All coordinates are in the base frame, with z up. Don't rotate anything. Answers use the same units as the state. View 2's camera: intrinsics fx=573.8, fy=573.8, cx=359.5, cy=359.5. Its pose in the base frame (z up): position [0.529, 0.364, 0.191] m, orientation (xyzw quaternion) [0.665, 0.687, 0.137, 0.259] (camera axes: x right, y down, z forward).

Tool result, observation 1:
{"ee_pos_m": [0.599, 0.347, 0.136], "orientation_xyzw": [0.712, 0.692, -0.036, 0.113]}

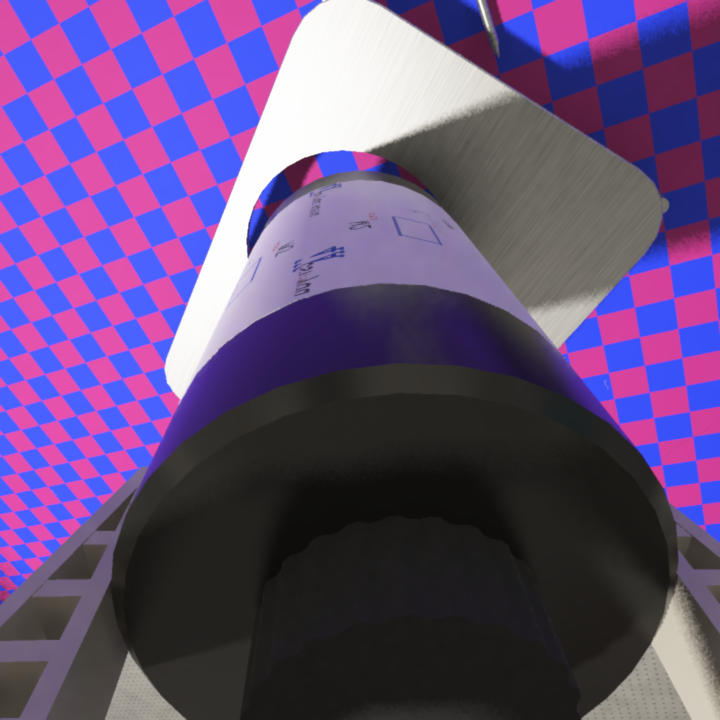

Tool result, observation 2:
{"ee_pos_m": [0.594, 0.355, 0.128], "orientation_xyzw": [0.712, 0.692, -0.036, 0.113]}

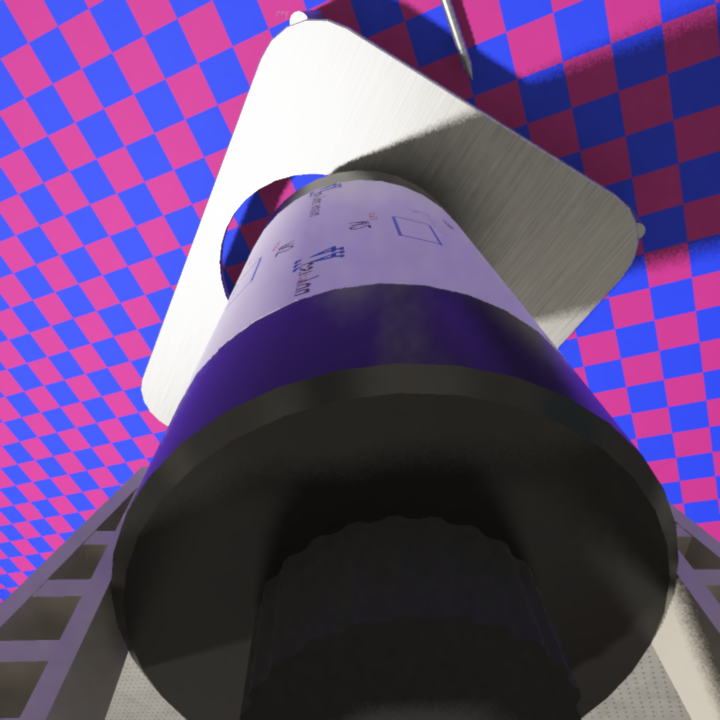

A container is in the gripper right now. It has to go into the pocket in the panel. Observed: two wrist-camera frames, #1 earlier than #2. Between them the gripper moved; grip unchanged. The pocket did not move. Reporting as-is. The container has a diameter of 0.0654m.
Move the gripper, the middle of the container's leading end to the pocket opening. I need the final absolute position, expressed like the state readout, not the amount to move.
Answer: [0.601, 0.340, 0.117]
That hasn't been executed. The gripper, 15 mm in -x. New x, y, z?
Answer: [0.579, 0.355, 0.128]
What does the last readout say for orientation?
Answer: [0.712, 0.692, -0.036, 0.113]
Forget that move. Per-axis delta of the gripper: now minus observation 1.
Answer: [-0.005, 0.008, -0.008]
